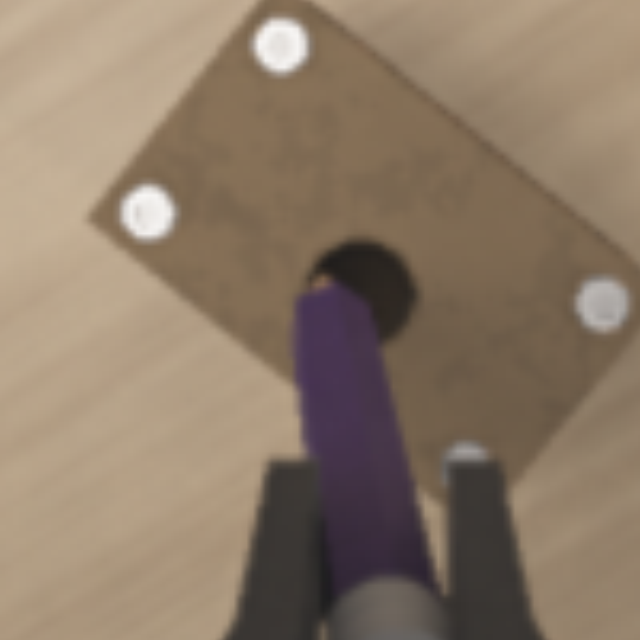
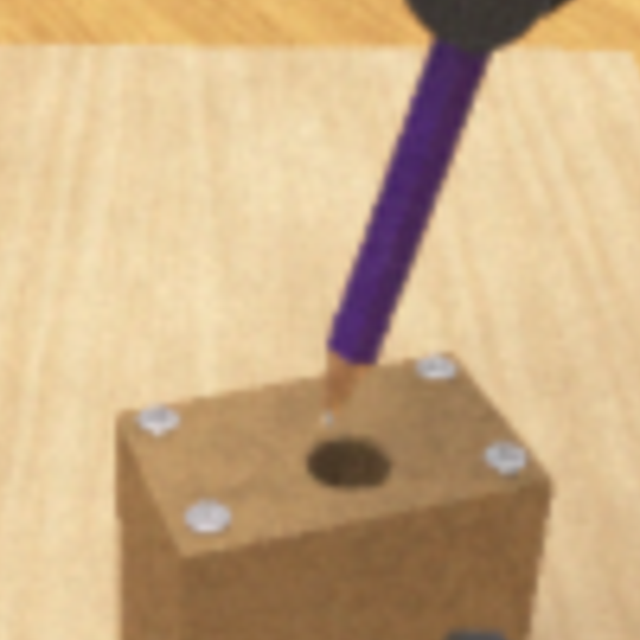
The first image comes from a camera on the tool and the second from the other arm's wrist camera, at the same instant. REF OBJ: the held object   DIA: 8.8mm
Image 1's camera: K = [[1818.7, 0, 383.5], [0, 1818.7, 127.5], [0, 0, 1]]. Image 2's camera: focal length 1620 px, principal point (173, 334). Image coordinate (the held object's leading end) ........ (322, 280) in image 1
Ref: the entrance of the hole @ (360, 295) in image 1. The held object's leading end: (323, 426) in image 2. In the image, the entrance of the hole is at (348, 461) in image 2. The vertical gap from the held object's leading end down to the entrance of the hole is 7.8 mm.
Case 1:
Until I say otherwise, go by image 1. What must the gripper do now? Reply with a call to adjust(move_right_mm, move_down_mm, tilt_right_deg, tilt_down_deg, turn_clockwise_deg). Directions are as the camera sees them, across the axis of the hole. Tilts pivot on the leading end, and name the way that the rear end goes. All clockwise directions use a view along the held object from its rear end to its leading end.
adjust(3.8, 2.6, -7, -11, 0)
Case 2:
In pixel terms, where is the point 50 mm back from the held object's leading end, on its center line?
(354, 456)
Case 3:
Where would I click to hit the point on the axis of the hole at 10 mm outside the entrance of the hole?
(355, 305)
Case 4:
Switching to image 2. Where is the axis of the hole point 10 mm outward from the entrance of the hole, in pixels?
(352, 407)
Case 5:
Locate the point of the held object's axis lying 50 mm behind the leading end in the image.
(432, 128)
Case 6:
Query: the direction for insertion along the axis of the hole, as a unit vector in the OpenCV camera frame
[0.00, 0.83, 0.55]
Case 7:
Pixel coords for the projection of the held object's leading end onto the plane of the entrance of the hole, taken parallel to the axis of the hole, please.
(321, 468)
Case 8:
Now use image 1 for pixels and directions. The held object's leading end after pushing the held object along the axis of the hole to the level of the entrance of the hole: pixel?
(327, 272)
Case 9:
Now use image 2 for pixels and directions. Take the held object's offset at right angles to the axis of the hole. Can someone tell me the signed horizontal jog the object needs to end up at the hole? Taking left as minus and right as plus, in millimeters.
+4.0 mm
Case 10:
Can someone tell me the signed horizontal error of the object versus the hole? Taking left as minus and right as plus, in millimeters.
-4.0 mm
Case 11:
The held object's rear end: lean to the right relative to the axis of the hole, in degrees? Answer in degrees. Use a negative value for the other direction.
13
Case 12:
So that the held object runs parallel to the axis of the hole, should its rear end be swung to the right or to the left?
Left
